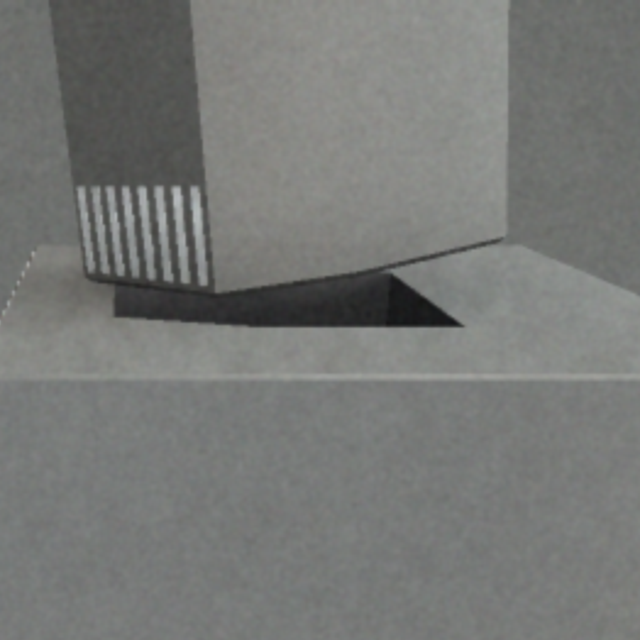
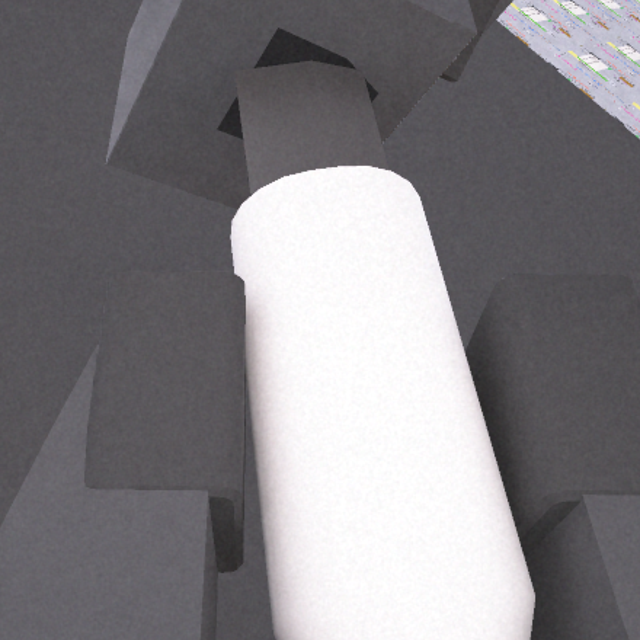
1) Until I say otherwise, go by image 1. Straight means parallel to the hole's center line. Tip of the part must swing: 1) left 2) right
1
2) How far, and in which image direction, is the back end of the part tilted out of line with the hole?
7° to the left
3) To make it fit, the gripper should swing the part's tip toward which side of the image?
Left
